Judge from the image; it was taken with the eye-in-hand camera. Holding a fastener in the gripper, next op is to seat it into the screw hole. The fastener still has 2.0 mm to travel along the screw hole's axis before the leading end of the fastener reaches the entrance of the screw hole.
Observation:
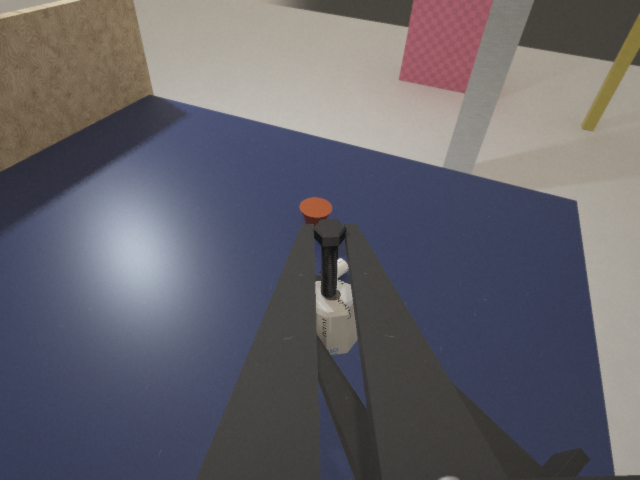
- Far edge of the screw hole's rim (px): (332, 288)
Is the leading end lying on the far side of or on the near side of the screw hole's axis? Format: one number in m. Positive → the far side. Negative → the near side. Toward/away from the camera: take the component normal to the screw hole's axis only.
-0.001
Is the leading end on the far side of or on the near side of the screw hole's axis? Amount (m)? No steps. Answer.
Near side, 0.001 m
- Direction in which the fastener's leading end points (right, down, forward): [0.00, 0.78, 0.63]
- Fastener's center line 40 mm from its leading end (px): (329, 227)
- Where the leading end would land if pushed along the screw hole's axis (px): (328, 295)
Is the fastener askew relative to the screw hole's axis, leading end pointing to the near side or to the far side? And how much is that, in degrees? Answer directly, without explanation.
Far side, 4°
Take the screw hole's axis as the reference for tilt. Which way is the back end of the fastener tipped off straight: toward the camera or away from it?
The back end is tipped toward the camera.
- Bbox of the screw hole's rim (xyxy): [323, 288, 340, 300]
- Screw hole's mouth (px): (332, 294)
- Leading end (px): (328, 292)
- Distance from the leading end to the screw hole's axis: 0.002 m
